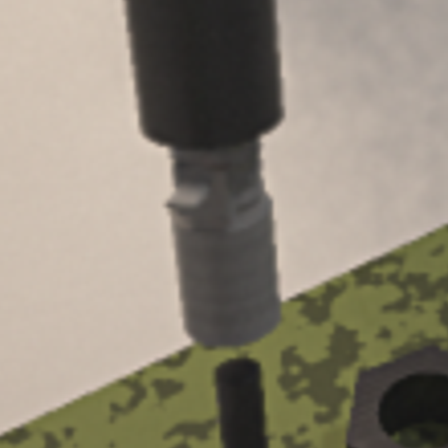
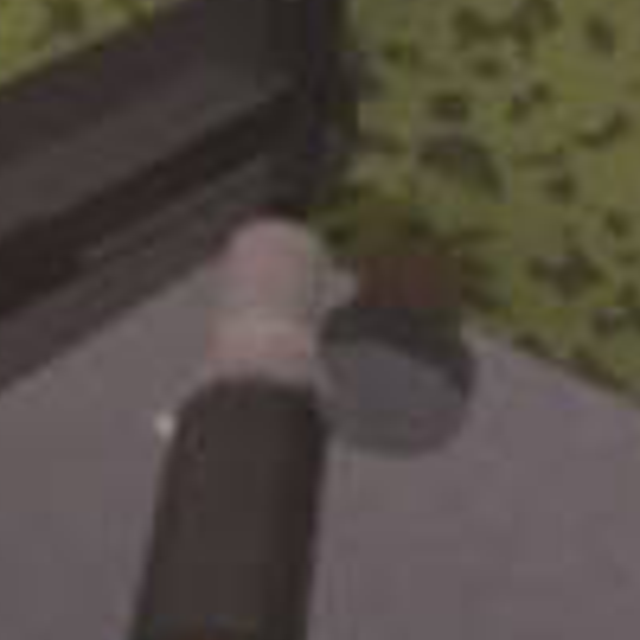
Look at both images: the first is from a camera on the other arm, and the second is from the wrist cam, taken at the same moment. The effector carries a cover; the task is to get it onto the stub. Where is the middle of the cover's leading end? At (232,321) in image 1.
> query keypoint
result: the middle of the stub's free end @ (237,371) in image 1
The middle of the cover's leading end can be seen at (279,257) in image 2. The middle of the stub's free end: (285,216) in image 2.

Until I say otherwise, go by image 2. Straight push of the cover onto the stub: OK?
Yes. It's lined up and straight, so guide it straight on.
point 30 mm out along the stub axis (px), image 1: (212,120)
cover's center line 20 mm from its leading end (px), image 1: (216,152)
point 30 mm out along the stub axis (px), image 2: (251,431)
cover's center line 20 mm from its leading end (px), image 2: (256,403)
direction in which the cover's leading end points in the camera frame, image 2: [0.00, -0.56, 0.83]
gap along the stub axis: 6.5 mm
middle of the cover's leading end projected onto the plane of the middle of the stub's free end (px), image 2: (285,216)
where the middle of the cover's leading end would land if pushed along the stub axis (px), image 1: (237,371)
